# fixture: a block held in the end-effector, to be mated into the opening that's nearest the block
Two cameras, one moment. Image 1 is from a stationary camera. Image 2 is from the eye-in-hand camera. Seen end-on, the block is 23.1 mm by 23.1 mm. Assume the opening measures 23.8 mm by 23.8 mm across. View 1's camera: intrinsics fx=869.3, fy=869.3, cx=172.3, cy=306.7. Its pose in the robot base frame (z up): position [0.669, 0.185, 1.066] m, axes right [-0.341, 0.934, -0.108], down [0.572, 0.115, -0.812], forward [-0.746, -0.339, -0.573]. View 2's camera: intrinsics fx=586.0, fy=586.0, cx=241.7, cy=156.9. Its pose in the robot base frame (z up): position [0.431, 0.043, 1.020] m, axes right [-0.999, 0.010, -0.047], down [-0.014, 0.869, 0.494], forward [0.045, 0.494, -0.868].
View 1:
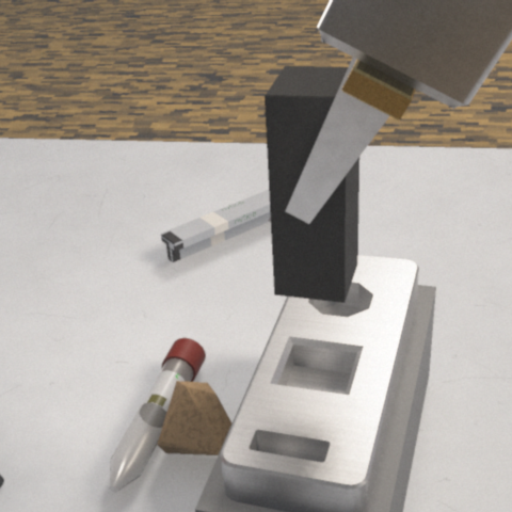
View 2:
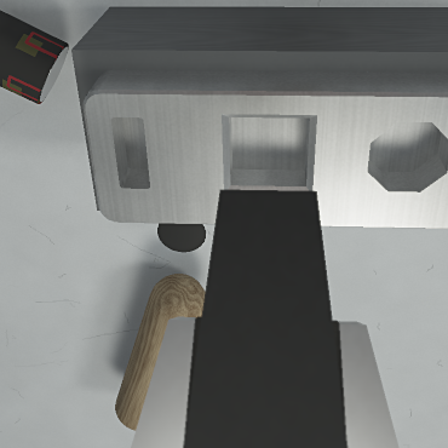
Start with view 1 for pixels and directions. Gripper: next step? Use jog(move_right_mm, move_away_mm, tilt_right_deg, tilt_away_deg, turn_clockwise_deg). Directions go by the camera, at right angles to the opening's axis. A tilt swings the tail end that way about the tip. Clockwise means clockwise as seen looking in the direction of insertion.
jog(-0.1, 0.0, 0, 0, 0)

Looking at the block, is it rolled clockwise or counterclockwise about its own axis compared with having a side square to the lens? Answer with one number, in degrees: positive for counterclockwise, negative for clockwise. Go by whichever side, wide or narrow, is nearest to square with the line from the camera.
-13

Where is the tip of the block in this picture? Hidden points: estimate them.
(316, 280)

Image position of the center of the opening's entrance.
(317, 364)

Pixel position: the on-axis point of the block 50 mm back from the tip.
(314, 141)

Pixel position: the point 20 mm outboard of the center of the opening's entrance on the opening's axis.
(317, 319)

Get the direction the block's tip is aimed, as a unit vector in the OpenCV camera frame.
[0.11, 0.81, 0.57]

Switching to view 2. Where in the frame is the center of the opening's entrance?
(268, 156)

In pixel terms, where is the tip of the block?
(267, 228)

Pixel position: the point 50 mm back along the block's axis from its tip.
(265, 400)

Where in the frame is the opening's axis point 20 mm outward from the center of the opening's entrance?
(268, 192)

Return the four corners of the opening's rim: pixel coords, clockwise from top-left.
(228, 120), (310, 121), (306, 190), (230, 188)

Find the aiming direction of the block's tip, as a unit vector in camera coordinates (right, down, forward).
[0.05, -0.49, 0.87]

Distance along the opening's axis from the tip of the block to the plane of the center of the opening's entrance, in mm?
36.3 mm

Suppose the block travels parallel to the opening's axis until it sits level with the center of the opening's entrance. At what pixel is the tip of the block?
(268, 156)

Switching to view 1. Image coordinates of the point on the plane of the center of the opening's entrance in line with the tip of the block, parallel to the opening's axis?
(318, 364)

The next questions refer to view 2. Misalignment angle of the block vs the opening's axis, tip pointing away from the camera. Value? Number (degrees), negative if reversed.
0
